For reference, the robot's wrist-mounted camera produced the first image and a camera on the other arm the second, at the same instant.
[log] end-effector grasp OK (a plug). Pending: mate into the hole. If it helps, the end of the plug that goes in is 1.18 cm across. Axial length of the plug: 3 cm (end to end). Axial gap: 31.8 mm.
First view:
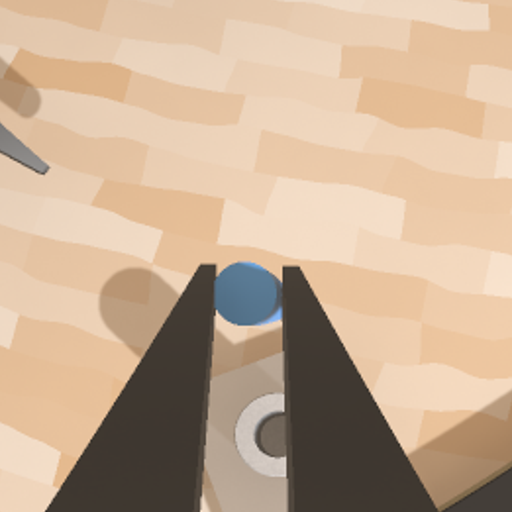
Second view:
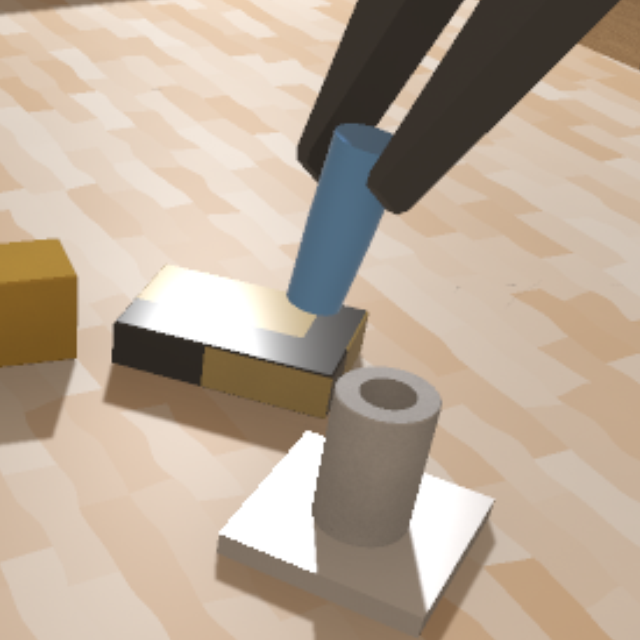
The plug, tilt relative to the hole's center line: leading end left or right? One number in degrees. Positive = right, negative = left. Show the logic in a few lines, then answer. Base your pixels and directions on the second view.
Leading end at (313, 301)
30 mm back along its center line: (371, 142)
If it were straight, that would be at (341, 138)
The difference has a component of 29.7 px right
At about 6.23 px/mm, that's 29.7 / 6.23 = 4.8 mm
Its rear end leans asin(4.8 / 30) = 9° that way, so its leading end points left
So: -9

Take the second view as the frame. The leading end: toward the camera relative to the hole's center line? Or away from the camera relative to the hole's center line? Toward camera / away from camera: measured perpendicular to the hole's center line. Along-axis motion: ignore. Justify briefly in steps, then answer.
Leading end at (313, 301), hole at (388, 393)
Gap along the axis ≈ 31.8 mm
Pushed straight in, it lands at (289, 442)
Its miss has a component of 65.7 px toward the camera
Scale that way ≈ 2.74 px/mm
Offset = 65.7 / 2.74 = 24.0 mm
So: Toward

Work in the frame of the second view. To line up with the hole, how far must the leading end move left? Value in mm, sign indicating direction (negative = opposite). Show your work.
Leading end at (313, 301), hole at (388, 393)
Gap along the axis ≈ 31.8 mm
Pushed straight in, it lands at (289, 442)
Its miss has a component of 87.4 px left
Scale that way ≈ 5.01 px/mm
Offset = 87.4 / 5.01 = 17.4 mm
So: -17.4

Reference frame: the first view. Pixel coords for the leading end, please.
(268, 300)

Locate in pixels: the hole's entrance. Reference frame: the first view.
(277, 434)

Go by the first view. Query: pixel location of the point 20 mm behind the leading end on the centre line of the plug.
(253, 296)

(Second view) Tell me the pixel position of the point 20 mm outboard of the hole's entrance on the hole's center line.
(407, 310)

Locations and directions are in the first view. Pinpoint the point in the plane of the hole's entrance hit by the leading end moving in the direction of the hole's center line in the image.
(274, 321)

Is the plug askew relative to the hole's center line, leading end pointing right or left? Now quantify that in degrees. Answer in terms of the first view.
Right, 6°

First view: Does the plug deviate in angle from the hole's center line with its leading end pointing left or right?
Right
